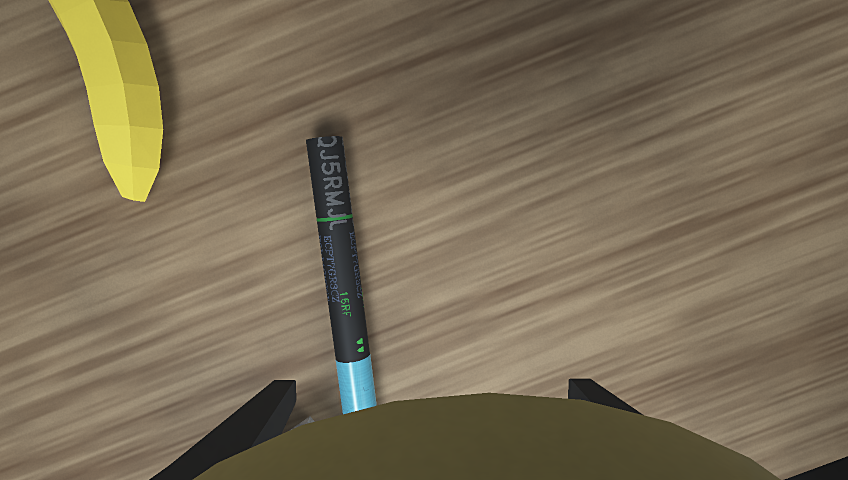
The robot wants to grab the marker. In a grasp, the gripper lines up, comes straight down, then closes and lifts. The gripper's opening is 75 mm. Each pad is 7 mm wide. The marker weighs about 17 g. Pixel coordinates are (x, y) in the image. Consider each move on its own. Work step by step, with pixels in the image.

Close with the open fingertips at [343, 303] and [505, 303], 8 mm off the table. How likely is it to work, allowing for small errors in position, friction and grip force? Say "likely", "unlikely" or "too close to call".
Way in: a finger hits the marker at [340, 302].
Answer: unlikely

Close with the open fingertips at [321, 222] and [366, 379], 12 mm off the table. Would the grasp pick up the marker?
Way in: a finger hits the marker at [360, 383].
Answer: No.
